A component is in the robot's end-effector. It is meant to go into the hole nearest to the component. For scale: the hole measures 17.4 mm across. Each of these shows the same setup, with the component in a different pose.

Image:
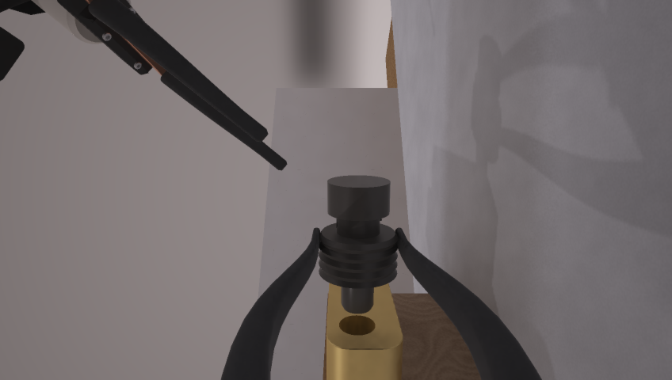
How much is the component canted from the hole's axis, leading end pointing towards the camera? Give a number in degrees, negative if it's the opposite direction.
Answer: 0
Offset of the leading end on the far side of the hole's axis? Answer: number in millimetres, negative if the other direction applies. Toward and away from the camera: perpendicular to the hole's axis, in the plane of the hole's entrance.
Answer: 0.0
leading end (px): [357, 306]
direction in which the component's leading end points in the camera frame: [0.00, 0.98, 0.22]
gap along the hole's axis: 9.6 mm

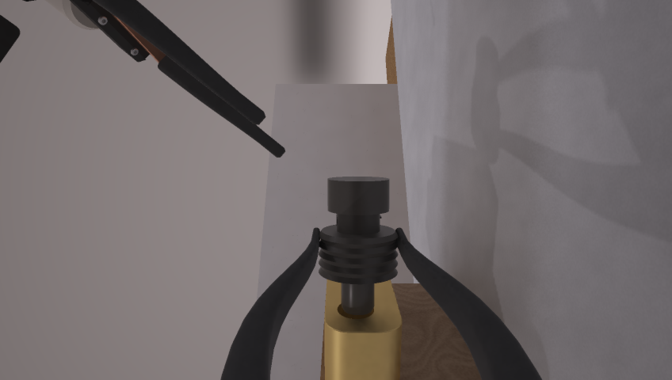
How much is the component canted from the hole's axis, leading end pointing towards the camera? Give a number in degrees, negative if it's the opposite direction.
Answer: +6
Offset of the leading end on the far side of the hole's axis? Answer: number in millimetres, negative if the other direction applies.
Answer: -2.9
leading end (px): [357, 309]
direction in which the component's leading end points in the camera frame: [0.00, 0.99, 0.11]
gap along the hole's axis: 1.8 mm

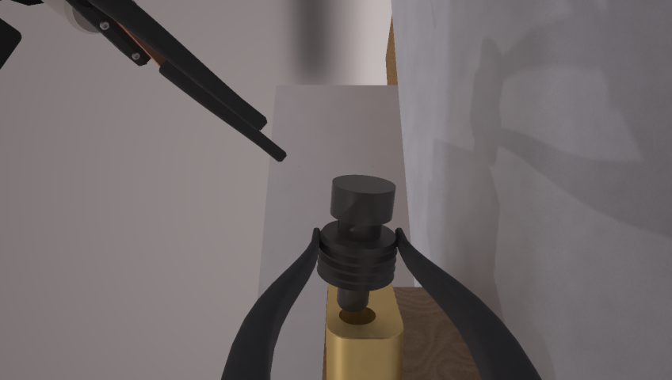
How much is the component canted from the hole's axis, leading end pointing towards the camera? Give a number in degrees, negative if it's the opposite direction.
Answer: -5
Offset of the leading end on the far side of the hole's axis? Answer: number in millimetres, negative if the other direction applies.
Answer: +3.9
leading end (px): [352, 303]
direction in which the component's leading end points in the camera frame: [-0.08, 0.95, 0.30]
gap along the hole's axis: 3.5 mm

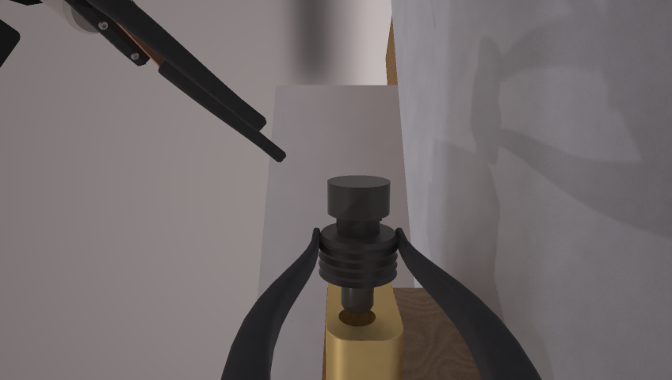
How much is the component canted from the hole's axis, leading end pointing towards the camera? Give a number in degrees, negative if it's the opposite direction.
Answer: 0
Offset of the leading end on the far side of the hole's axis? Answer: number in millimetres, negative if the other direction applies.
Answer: +2.0
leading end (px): [357, 306]
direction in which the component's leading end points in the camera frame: [0.00, 0.98, 0.22]
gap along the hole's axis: 3.9 mm

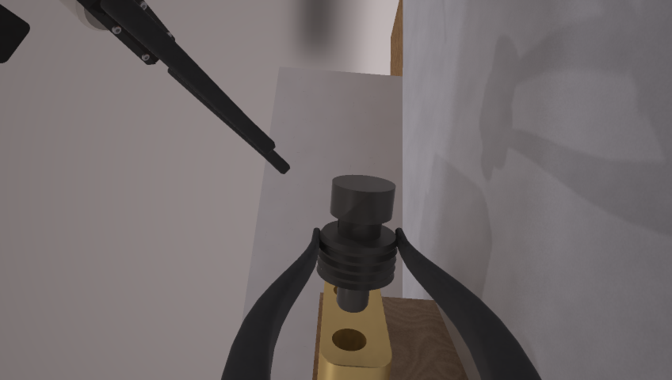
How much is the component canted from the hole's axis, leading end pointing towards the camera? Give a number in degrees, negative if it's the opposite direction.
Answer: 0
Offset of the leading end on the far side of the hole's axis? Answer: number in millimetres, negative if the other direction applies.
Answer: -2.6
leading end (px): [351, 304]
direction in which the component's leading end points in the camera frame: [-0.08, 0.96, 0.28]
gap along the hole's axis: 21.4 mm

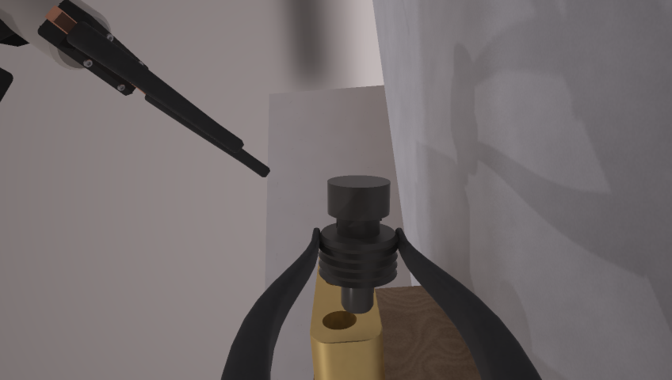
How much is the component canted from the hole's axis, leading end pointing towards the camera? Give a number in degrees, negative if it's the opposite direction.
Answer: 0
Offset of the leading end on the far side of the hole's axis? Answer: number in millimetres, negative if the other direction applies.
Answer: -9.4
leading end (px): [357, 306]
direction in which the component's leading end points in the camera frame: [0.00, 0.98, 0.22]
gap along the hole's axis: 11.9 mm

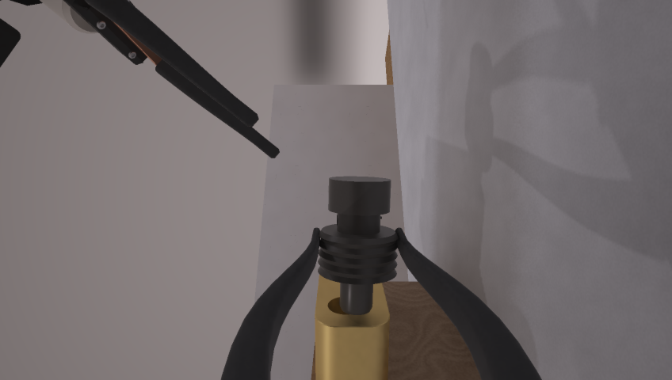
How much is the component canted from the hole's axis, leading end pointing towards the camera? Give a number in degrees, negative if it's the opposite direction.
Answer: +6
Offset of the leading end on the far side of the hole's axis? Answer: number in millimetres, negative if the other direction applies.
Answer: -8.7
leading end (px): [355, 308]
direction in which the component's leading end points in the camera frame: [-0.02, 0.99, 0.11]
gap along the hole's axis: 3.0 mm
